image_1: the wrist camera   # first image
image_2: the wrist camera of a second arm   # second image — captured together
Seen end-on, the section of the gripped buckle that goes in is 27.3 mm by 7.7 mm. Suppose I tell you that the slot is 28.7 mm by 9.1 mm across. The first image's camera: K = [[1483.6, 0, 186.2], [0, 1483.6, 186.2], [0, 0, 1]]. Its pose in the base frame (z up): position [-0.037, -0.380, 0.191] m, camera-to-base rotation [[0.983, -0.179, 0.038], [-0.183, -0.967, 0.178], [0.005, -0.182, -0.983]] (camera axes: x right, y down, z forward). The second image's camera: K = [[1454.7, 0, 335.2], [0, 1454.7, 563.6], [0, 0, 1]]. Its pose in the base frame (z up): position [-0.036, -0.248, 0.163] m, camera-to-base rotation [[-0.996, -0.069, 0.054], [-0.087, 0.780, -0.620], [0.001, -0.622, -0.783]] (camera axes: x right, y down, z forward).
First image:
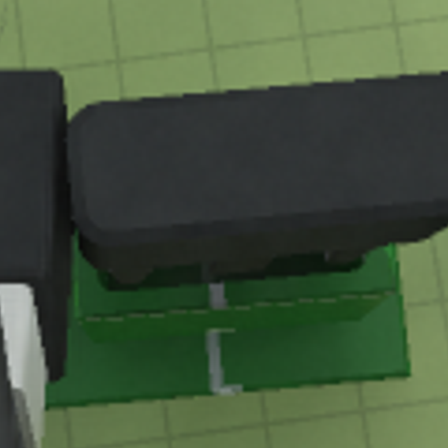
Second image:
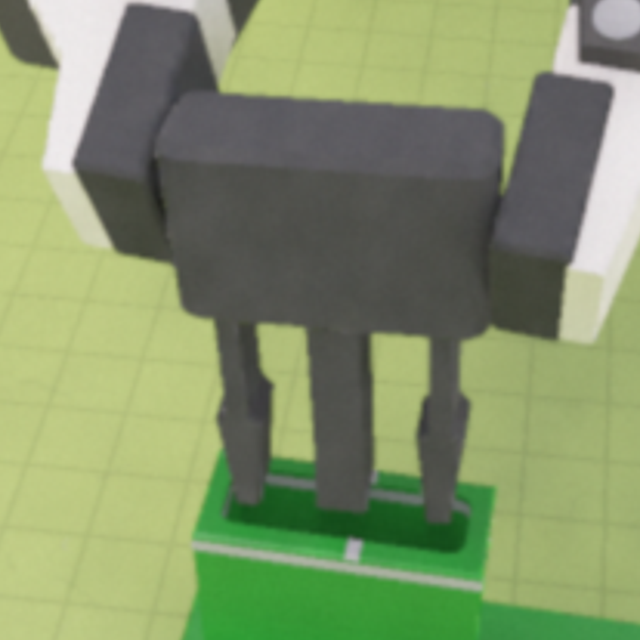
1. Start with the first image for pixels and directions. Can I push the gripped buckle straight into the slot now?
Not yet. Tilt the gripped buckle's top 3 degrees left, pivoting on its leading end. Then guide it straight in.
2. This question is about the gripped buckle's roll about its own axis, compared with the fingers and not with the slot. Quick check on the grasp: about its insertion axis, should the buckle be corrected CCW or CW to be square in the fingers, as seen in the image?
CW
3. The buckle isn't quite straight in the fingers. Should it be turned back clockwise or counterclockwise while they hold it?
It should be turned back clockwise, 6 degrees.
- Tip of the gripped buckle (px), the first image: (231, 236)
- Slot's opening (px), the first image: (230, 239)
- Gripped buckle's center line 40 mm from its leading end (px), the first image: (273, 172)
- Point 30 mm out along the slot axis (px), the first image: (241, 188)
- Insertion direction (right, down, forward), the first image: [0.00, 0.18, 0.98]
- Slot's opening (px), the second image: (346, 508)
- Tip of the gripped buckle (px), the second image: (347, 488)
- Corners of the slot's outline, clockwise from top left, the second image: (235, 463), (473, 497), (463, 556), (217, 520)
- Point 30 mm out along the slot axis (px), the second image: (348, 314)
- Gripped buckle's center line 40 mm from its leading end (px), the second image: (333, 195)
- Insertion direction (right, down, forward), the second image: [0.00, 0.62, 0.78]
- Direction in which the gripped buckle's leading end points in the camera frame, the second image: [0.04, 0.65, 0.76]
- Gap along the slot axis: 3.4 mm
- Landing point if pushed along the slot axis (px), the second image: (346, 507)
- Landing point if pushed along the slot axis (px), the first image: (230, 241)
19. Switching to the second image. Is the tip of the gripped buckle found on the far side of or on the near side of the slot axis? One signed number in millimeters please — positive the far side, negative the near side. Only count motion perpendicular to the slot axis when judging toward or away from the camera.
0.2
